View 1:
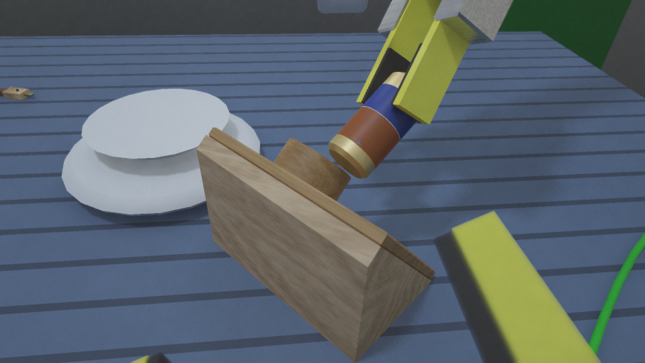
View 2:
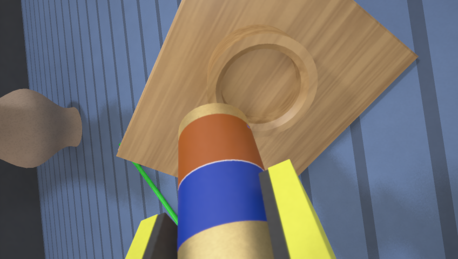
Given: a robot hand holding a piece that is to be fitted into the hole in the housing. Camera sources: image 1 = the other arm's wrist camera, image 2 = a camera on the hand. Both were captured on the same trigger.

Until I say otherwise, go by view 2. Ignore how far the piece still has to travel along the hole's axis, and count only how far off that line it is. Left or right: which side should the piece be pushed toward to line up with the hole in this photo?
right
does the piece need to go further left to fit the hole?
no
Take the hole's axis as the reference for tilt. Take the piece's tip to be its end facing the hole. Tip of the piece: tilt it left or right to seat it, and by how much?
Right by 3°
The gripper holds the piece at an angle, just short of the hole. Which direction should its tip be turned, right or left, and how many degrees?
Right, 3 degrees
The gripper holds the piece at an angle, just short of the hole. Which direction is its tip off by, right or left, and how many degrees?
Left, 3 degrees
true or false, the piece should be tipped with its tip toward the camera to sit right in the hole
false
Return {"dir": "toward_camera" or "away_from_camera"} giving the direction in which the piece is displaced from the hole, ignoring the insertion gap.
{"dir": "away_from_camera"}
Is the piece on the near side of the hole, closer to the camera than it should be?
No
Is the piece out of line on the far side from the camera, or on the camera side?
On the far side from the camera, 7.6 mm.
